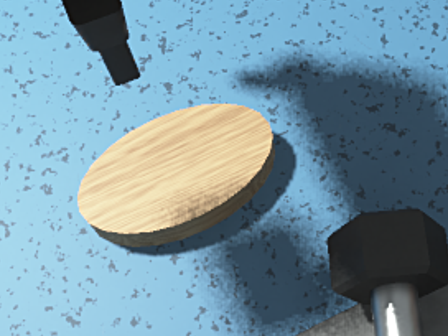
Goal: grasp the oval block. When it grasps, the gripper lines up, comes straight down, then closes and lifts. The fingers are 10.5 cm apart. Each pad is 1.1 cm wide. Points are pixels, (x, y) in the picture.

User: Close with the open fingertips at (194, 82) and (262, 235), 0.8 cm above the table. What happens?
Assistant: It's held firmly, and lifts cleanly.
